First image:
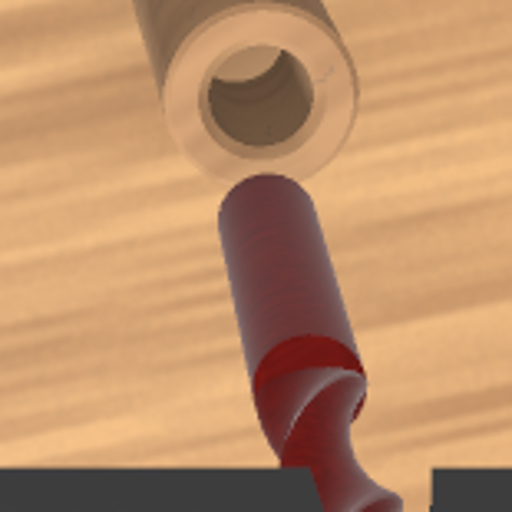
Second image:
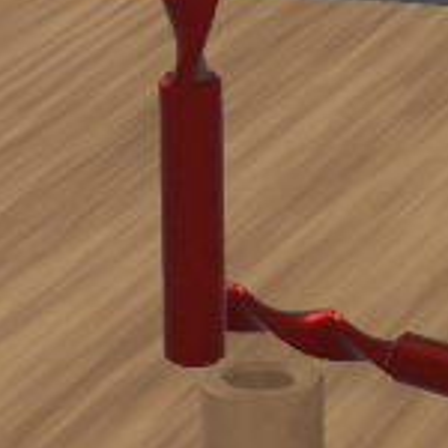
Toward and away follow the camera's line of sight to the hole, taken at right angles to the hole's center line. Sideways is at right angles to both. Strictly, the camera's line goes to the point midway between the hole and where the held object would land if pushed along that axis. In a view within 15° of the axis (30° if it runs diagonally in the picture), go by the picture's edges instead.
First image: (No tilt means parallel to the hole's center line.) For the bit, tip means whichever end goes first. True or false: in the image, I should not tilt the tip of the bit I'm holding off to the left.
False
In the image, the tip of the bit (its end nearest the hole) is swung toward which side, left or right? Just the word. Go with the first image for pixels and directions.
right
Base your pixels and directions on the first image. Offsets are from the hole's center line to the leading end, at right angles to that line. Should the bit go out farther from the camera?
No
